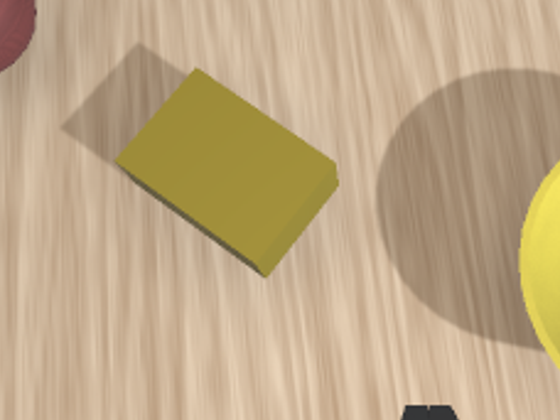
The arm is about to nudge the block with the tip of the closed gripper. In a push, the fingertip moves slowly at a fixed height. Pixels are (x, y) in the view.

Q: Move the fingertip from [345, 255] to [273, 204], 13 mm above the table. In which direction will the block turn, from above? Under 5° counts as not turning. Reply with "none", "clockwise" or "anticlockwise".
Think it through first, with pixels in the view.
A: In the view, it goes mostly left.
The center of mass is at [231, 173].
The push's line passes through the center of mass.
Pushing left, through the center of mass, slides it with almost no turn.
Answer: none
